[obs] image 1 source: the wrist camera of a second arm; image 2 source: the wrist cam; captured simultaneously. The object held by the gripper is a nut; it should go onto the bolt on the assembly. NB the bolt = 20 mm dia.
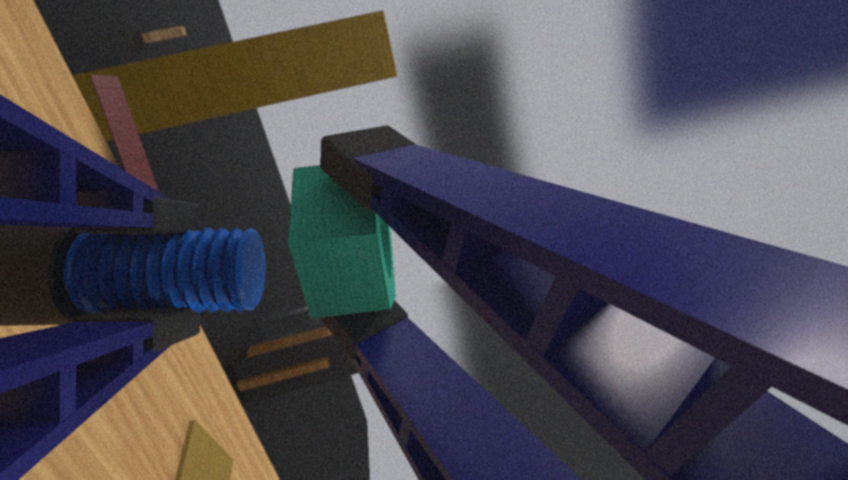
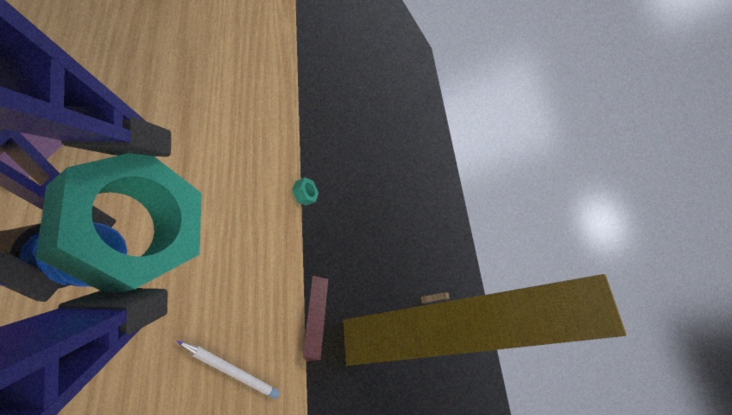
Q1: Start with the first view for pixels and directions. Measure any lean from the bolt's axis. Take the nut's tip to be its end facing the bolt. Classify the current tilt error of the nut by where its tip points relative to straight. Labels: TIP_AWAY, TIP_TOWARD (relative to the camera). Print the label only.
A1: TIP_AWAY
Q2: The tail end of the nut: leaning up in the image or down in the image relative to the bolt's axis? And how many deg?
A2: up, 6.5°
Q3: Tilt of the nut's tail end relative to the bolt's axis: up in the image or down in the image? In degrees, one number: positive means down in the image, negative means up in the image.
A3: -6.5
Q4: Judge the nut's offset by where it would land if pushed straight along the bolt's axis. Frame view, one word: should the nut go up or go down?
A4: down
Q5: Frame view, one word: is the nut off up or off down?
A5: up
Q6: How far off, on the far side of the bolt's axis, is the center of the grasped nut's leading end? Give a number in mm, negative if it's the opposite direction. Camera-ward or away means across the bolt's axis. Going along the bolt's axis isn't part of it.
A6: -3.7
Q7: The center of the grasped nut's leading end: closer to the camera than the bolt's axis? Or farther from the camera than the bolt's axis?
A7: closer
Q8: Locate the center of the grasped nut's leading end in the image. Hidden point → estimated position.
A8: (312, 242)
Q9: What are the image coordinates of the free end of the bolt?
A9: (254, 269)
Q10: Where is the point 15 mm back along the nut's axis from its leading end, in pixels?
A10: (376, 235)
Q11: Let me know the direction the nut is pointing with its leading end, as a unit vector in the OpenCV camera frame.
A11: [-0.99, 0.12, -0.01]
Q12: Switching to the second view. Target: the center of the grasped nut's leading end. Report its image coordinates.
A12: (114, 228)
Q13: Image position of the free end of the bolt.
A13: (92, 254)
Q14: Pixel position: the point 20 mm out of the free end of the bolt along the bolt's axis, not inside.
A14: (118, 253)
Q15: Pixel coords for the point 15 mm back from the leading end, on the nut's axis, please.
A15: (137, 217)
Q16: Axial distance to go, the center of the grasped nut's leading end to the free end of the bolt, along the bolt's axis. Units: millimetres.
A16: 14.2 mm
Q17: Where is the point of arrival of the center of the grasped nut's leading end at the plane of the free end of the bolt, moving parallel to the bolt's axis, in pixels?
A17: (96, 230)
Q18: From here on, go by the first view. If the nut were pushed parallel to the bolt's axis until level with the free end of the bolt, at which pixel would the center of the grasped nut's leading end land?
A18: (249, 243)
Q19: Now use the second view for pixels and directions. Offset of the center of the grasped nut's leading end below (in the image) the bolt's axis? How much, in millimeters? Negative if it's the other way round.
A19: -7.1
